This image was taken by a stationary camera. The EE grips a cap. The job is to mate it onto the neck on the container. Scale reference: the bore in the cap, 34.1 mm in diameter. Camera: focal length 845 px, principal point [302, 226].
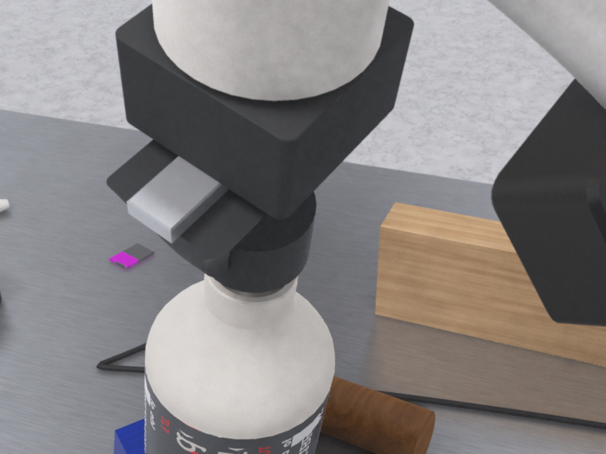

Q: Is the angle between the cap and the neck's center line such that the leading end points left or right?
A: Right
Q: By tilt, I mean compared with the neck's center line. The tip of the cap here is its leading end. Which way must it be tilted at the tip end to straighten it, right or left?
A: left
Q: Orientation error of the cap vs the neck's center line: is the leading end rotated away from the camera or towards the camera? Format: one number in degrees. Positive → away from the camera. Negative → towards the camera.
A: 12
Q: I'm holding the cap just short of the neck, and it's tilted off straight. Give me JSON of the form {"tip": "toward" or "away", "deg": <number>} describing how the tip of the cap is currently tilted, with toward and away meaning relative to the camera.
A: {"tip": "away", "deg": 12}
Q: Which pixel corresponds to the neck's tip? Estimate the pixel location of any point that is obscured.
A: [252, 268]
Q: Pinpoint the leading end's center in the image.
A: [253, 245]
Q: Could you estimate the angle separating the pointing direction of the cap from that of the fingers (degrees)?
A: 0
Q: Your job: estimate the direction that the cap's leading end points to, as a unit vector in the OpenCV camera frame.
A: [-0.08, 0.58, 0.81]
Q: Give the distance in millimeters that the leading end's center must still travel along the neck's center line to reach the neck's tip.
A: 11.0 mm
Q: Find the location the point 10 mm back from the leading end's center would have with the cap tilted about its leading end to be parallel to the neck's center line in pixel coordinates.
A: [256, 223]
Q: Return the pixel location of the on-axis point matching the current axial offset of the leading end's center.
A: [255, 246]
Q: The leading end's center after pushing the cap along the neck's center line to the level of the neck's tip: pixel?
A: [250, 268]
